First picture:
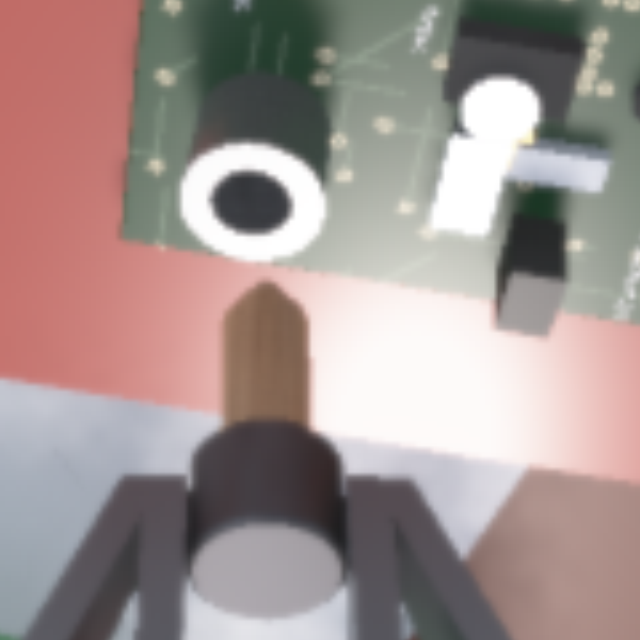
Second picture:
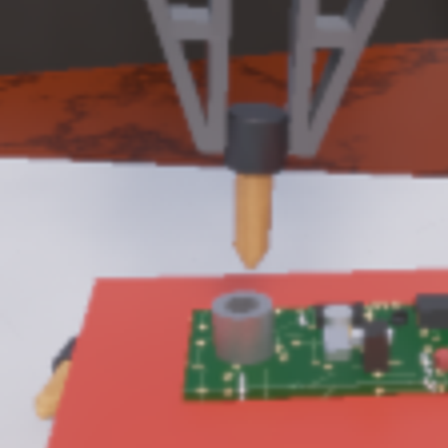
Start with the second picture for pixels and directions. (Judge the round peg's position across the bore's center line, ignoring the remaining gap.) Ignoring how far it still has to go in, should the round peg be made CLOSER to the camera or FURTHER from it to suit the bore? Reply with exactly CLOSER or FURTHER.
FURTHER
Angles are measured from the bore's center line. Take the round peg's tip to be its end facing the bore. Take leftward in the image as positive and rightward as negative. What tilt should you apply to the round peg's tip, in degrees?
-6°
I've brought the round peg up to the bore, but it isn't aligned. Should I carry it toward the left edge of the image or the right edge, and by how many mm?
The left edge, 2 mm
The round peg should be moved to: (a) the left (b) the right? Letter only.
a
